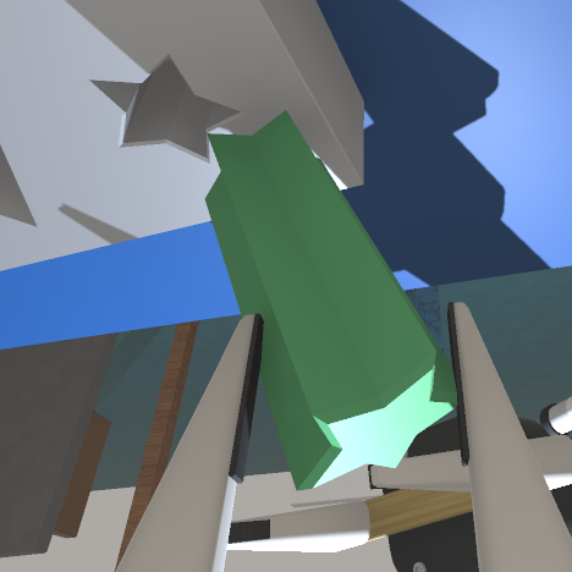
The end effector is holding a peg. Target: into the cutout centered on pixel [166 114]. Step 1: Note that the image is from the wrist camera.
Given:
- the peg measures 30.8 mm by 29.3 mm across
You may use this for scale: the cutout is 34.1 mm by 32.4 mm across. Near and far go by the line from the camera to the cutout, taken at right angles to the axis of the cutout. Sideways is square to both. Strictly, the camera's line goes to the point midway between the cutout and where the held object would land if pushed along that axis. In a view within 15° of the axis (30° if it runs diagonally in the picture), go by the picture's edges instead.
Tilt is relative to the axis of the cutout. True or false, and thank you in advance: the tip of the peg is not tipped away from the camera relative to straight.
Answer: False
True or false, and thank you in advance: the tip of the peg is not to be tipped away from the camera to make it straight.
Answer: True
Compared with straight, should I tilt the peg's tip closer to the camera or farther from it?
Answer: Closer to the camera.
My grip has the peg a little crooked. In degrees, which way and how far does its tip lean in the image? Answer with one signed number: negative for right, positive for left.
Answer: 17.3°
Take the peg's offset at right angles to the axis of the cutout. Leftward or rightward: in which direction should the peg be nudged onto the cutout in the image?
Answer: Leftward
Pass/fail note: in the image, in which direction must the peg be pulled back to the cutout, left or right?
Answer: Left
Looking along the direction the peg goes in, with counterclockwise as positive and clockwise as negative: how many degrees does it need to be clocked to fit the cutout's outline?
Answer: 15.3°
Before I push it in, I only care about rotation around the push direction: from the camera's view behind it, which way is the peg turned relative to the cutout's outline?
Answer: Clockwise
